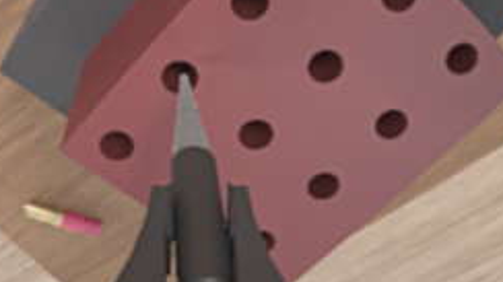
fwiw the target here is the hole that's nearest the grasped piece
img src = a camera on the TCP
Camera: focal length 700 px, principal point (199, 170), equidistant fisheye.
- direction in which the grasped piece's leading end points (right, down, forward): [-0.07, -0.56, 0.82]
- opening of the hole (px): (179, 77)
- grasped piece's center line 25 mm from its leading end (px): (189, 127)
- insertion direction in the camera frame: [-0.03, -0.55, 0.83]
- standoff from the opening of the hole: 8.7 mm
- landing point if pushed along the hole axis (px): (183, 63)
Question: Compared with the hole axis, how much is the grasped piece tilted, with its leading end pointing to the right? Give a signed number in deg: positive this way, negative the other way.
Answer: -2
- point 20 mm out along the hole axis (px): (180, 113)
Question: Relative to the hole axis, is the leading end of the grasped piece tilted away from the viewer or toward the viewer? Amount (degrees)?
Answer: 1° toward
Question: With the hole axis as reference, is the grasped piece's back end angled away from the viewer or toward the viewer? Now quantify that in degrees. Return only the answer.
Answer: 1° away
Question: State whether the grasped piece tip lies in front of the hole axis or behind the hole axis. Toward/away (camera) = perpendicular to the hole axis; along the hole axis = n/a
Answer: in front
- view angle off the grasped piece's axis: 27°
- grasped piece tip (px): (183, 77)
